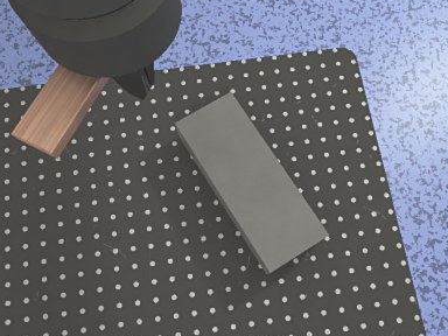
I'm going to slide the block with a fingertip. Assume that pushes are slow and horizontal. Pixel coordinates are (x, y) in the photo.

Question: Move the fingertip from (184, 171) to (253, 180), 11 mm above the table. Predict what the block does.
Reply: It slides, and turns clockwise by about 25° (seen from above).
